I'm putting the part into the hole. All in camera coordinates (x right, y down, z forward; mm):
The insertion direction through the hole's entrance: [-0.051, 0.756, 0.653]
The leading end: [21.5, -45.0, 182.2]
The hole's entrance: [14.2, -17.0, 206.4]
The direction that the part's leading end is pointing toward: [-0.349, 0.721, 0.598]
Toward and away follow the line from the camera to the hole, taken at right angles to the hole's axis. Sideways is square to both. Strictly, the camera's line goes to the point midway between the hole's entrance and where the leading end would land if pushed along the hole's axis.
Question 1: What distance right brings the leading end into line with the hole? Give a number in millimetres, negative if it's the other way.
-5.4
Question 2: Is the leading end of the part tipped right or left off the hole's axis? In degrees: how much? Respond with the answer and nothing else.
Left, 17 degrees
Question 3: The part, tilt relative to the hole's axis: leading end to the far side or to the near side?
Near side
